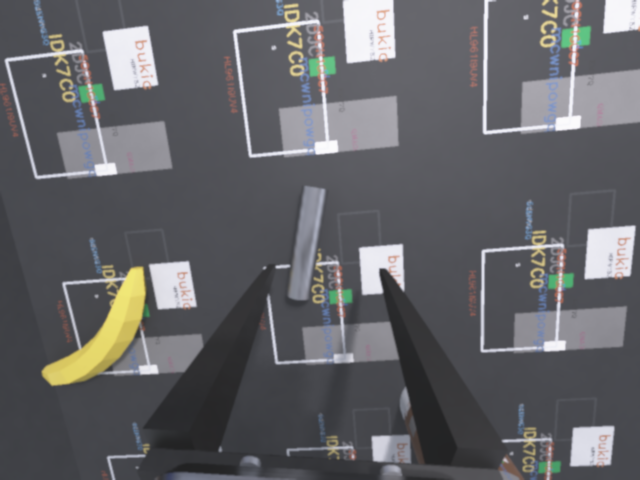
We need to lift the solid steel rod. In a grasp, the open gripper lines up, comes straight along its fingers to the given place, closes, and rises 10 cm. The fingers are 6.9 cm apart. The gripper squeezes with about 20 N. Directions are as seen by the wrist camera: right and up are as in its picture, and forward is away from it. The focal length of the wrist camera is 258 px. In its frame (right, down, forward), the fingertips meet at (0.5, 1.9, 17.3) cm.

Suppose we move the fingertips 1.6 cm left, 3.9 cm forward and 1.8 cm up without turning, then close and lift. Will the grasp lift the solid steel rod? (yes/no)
yes

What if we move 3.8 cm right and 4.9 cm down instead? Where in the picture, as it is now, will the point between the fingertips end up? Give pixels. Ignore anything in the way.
(383, 340)
